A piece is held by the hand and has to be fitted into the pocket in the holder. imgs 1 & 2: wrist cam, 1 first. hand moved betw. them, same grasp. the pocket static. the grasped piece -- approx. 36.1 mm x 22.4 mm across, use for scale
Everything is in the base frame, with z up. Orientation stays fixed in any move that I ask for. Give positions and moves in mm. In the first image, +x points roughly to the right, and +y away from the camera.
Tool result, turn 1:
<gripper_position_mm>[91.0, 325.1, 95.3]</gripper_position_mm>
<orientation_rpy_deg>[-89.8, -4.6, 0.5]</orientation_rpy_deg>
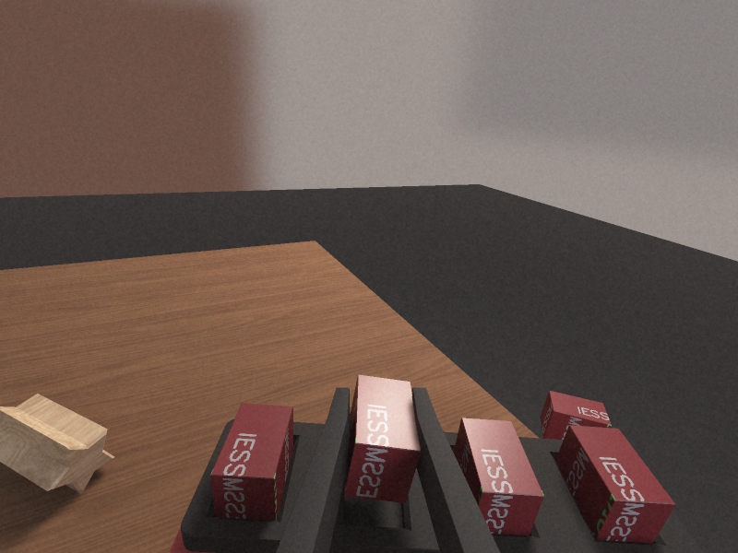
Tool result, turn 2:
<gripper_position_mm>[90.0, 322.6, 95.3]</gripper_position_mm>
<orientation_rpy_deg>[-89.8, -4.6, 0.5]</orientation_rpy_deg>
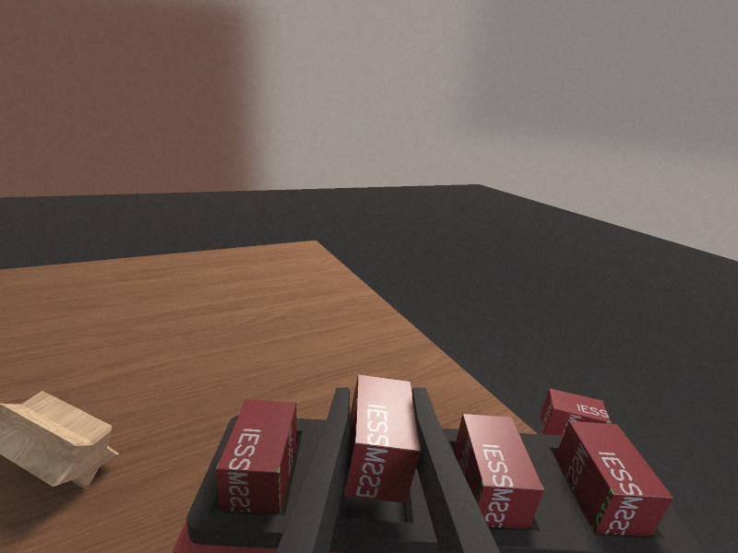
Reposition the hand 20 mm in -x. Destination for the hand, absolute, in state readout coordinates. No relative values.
[70.0, 322.6, 95.3]

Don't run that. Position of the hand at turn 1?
[91.0, 325.1, 95.3]
